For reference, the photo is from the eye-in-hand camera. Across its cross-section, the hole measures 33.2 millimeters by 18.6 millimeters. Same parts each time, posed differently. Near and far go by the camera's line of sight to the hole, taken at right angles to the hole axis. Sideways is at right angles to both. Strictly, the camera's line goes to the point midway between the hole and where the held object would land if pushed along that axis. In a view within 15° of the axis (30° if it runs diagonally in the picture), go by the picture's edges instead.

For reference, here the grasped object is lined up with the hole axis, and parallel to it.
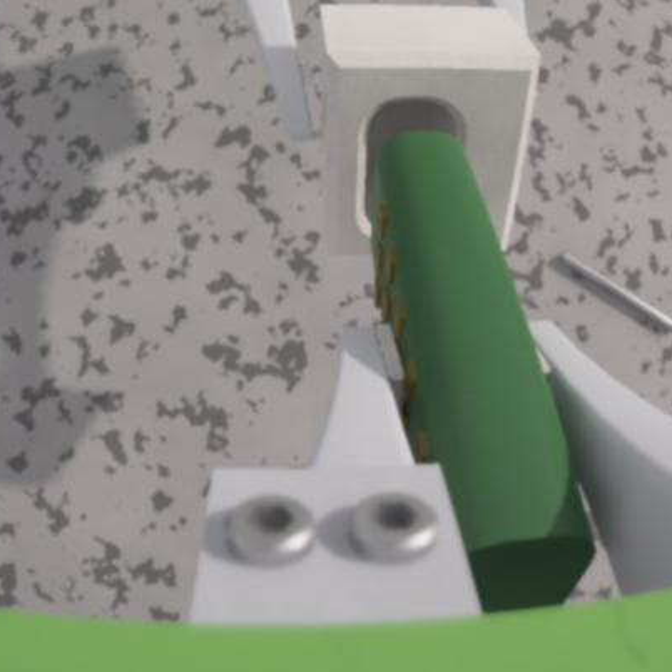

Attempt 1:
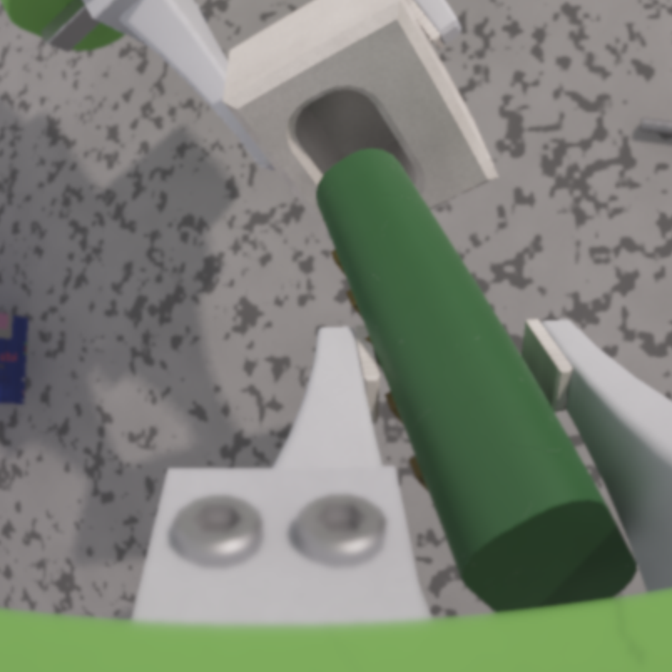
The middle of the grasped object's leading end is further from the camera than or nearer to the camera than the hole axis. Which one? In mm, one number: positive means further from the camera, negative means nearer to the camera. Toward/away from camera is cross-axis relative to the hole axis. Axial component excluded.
2.3
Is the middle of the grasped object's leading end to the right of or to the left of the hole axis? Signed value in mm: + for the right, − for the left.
2.7
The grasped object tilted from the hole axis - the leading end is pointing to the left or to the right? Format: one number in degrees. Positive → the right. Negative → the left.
-9.7
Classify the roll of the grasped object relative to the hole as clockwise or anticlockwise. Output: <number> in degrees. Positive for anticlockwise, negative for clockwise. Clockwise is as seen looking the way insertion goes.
0.2
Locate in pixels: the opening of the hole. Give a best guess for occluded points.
(358, 159)
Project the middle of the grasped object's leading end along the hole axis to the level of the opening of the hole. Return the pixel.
(372, 165)
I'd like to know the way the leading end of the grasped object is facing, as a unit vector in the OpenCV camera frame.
[-0.15, -0.54, 0.83]

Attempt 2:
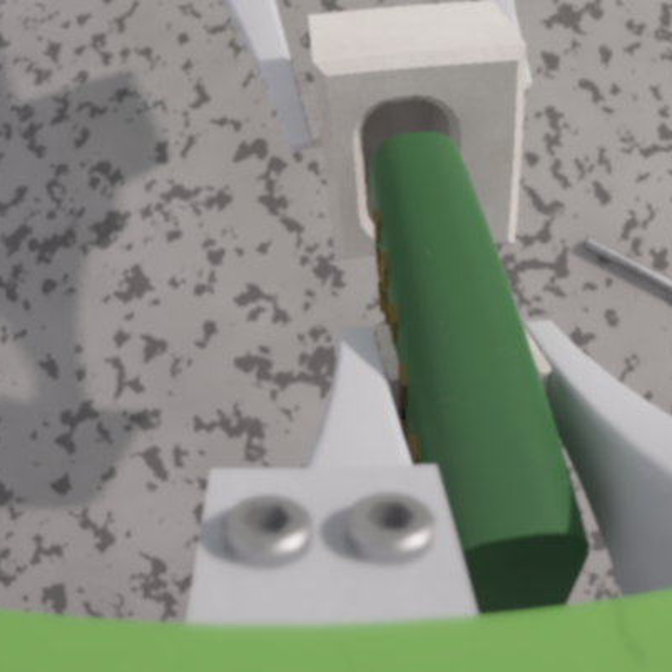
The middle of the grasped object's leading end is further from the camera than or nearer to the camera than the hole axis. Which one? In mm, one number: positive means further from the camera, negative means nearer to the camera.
-0.1
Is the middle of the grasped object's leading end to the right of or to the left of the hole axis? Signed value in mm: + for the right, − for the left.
0.1
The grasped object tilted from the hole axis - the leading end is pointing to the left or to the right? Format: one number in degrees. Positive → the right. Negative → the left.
0.0
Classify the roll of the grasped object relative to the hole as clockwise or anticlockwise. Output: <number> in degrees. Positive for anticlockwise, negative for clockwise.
0.0
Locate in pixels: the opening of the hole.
(408, 175)
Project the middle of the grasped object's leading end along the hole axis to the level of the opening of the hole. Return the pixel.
(409, 174)
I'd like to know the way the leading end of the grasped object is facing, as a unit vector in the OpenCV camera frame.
[0.01, -0.62, 0.78]

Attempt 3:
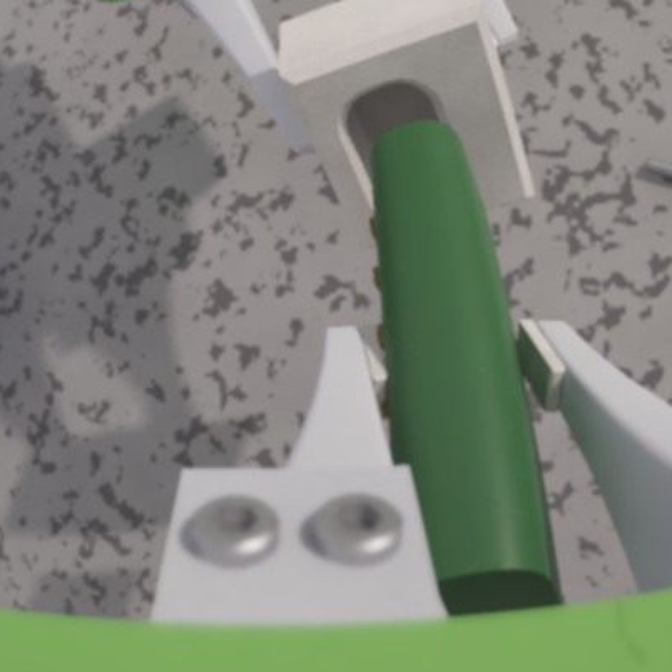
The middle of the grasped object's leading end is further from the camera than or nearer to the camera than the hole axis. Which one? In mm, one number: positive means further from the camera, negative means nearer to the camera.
-0.7
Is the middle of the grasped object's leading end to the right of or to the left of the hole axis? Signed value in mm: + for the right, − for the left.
3.5
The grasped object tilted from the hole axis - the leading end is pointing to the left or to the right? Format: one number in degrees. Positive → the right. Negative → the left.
2.7
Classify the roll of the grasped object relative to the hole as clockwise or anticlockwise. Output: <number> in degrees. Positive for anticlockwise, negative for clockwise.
1.6
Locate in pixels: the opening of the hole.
(405, 157)
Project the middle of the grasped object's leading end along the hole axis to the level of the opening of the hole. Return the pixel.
(420, 150)
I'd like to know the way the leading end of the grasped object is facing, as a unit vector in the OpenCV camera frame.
[0.04, -0.70, 0.72]

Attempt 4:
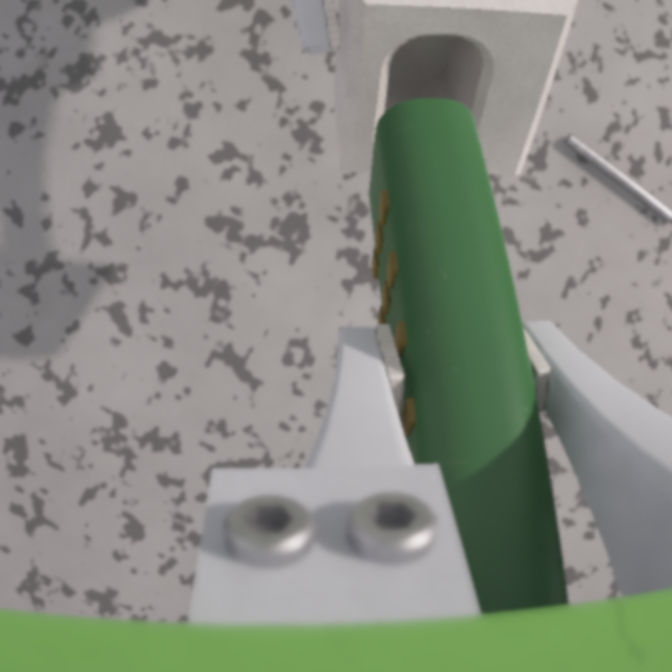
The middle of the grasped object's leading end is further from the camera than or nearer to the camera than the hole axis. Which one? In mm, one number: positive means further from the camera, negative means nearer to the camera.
-1.6
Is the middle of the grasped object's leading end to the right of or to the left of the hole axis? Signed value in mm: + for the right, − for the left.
-4.3
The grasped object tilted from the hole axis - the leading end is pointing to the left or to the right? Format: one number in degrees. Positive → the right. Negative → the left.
-1.0
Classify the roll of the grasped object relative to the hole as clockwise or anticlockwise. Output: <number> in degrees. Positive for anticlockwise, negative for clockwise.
1.3
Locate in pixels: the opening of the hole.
(431, 105)
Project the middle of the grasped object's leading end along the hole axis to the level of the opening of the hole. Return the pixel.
(409, 103)
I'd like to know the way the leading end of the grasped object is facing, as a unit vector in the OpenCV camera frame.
[-0.02, -0.83, 0.56]

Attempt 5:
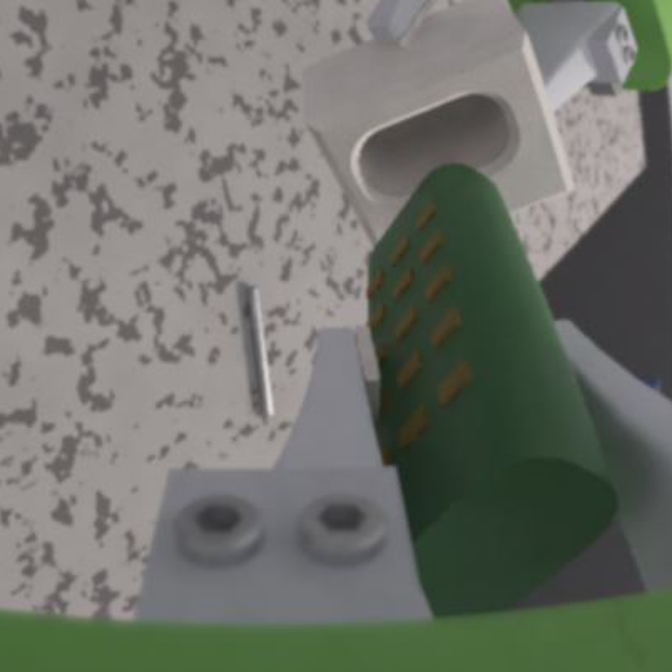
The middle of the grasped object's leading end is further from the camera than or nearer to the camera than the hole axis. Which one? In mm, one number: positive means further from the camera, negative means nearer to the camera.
9.0
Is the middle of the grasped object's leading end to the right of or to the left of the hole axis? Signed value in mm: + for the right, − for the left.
-5.4
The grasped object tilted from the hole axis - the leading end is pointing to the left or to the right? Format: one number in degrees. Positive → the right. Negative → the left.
1.3
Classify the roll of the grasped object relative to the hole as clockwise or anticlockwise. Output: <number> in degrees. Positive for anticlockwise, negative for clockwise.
34.0
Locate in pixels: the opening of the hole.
(436, 151)
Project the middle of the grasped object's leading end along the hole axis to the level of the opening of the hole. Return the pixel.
(422, 191)
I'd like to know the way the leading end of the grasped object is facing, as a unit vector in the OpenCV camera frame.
[0.11, -0.45, 0.88]

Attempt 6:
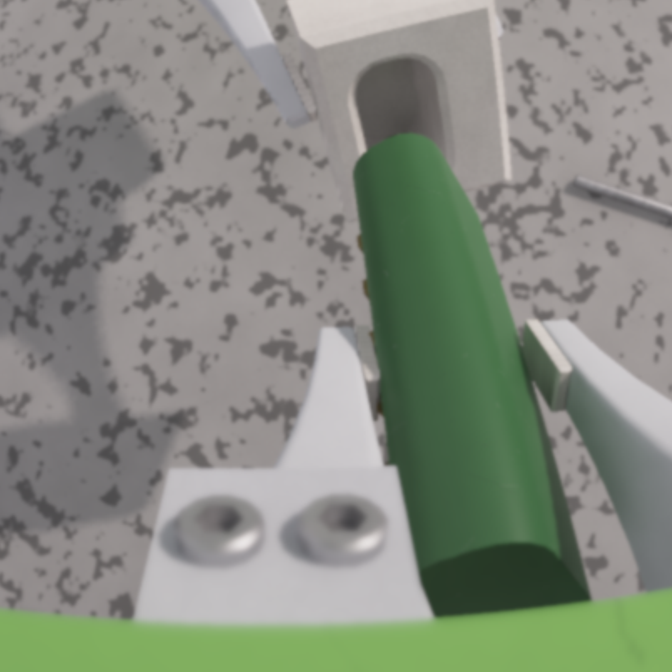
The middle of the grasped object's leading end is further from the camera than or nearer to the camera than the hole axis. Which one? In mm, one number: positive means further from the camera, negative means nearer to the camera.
1.0
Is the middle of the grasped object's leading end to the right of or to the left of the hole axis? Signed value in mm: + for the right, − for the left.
-4.0
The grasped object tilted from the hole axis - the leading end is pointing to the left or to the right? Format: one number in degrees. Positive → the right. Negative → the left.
6.1
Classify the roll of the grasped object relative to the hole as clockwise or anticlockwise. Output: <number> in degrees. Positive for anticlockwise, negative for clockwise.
19.4
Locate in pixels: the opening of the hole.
(404, 129)
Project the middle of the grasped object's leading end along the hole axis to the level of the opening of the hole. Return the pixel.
(390, 141)
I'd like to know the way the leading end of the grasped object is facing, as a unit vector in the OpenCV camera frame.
[0.01, -0.63, 0.78]

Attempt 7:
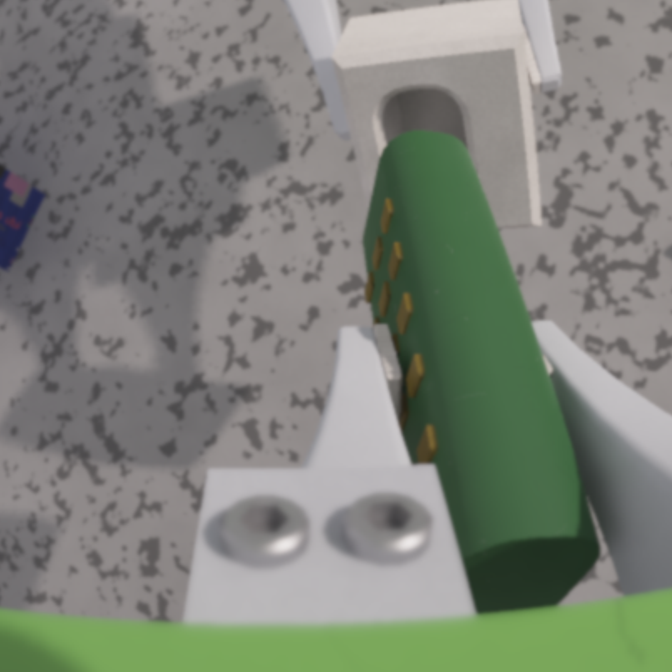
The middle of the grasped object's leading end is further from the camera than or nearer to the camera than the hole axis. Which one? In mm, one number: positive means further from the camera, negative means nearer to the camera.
-4.5
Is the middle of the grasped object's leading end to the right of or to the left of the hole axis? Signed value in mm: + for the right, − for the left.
-1.2
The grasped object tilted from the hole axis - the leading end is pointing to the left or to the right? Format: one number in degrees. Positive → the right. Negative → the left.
-13.7
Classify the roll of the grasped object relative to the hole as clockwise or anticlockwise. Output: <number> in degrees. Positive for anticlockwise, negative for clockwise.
-21.0
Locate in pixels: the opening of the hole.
(427, 158)
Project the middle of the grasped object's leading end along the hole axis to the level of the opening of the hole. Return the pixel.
(425, 140)
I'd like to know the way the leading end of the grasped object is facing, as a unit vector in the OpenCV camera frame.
[0.01, -0.63, 0.78]
